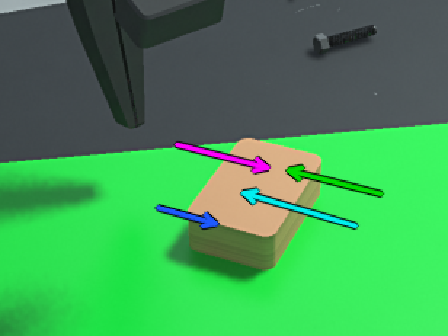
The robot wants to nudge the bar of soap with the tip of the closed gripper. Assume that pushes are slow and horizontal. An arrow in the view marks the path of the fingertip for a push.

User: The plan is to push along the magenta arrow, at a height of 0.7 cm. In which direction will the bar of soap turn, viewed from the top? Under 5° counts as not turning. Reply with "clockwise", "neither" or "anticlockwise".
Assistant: clockwise
